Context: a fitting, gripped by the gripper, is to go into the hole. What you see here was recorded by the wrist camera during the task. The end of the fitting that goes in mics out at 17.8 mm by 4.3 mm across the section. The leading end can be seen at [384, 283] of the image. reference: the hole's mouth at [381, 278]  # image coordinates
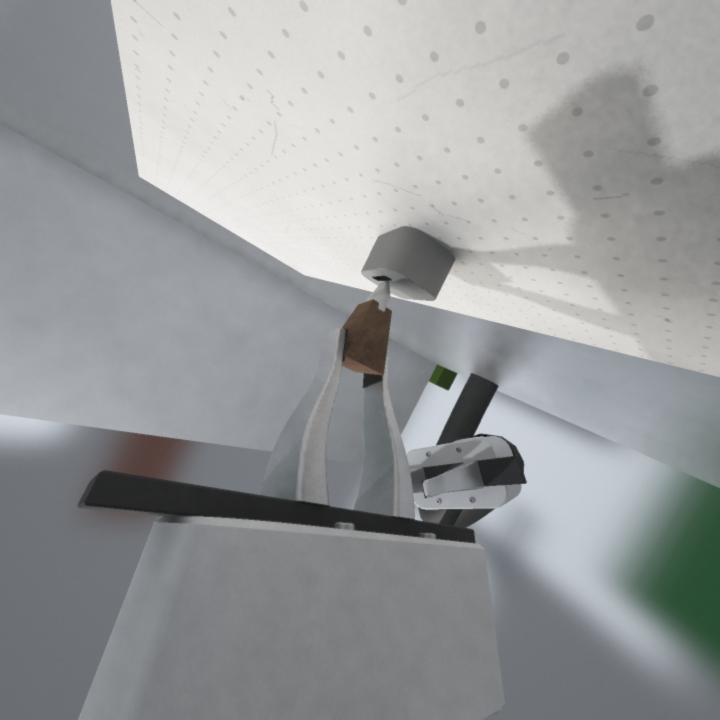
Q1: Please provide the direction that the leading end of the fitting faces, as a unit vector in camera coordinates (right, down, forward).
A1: [0.37, -0.91, 0.18]

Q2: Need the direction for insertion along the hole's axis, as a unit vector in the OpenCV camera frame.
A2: [0.44, -0.90, -0.06]

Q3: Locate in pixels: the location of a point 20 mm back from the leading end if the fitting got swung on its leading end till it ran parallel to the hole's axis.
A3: [365, 320]

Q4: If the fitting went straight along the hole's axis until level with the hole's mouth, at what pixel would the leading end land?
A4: [385, 281]

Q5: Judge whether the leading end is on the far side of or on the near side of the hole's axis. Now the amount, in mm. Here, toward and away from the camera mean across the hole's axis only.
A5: far side, 1.3 mm

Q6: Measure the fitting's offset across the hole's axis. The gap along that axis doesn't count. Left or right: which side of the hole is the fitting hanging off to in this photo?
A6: right

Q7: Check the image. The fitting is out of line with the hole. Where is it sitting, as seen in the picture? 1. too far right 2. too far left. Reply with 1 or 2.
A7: 1

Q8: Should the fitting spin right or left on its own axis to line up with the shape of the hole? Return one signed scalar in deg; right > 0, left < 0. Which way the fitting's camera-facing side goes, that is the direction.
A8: -0.6

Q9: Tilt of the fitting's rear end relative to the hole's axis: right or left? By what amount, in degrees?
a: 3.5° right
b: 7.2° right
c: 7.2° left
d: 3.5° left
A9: a

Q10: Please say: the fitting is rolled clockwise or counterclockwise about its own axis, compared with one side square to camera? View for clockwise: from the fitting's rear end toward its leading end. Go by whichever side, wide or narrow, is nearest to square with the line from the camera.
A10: clockwise

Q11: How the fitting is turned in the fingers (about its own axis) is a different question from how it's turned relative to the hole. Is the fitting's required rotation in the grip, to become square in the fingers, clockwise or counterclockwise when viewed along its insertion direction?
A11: Clockwise

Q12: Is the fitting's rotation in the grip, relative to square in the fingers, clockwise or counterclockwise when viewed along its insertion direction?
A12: Counterclockwise

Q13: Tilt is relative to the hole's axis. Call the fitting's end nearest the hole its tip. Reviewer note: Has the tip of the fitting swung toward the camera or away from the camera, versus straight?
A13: The tip has swung 13.9° away from the camera.

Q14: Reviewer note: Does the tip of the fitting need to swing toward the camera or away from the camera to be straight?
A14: The tip needs to swing 13.9° toward the camera.

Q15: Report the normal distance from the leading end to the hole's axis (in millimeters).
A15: 2.6 mm
